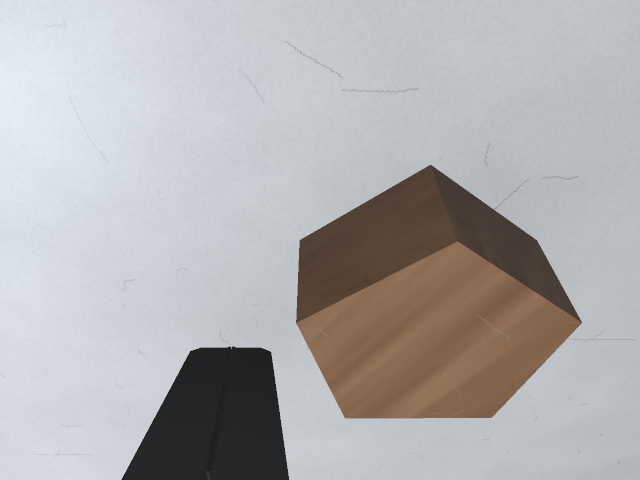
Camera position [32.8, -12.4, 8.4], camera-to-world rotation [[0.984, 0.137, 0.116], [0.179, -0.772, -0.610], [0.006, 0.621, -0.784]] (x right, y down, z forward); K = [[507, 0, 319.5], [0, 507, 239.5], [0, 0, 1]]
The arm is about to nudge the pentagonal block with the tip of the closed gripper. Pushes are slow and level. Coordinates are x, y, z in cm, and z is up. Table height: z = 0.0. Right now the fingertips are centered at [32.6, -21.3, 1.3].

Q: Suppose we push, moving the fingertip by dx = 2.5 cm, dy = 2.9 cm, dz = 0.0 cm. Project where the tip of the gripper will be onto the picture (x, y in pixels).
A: [377, 269]

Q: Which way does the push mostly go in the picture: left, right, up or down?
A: right

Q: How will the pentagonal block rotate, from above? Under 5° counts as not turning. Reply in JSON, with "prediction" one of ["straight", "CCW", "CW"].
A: {"prediction": "CW"}
